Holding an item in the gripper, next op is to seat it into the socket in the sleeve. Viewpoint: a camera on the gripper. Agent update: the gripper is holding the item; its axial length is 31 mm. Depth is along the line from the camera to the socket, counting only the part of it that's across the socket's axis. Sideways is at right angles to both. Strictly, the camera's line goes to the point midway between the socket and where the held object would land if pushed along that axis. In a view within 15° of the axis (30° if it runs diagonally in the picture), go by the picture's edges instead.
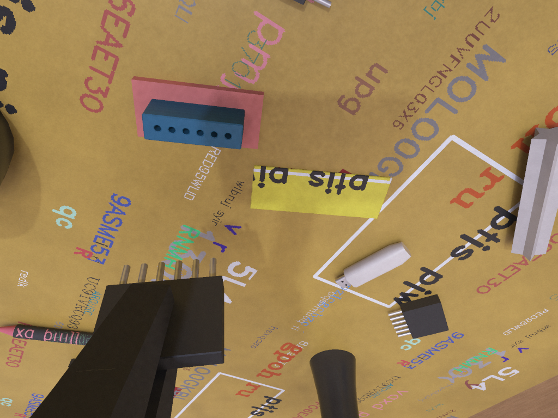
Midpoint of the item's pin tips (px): x=170, y=263
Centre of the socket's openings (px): x=192, y=132
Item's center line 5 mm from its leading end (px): x=168, y=276
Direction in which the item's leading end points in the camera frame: [-0.10, -0.67, 0.74]
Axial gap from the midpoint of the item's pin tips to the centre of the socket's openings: 46.0 mm
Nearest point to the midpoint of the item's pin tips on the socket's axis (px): x=164, y=212
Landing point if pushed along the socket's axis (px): x=194, y=177
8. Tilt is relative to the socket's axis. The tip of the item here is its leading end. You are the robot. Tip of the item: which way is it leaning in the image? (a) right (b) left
b
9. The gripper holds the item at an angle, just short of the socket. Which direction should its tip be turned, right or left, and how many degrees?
Right, 6 degrees
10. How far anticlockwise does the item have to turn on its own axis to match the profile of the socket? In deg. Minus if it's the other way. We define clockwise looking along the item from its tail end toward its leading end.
-8
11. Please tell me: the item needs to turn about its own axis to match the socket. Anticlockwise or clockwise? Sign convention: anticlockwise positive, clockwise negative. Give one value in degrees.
-8
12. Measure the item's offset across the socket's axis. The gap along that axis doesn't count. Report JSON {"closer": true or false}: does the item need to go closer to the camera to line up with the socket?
{"closer": true}
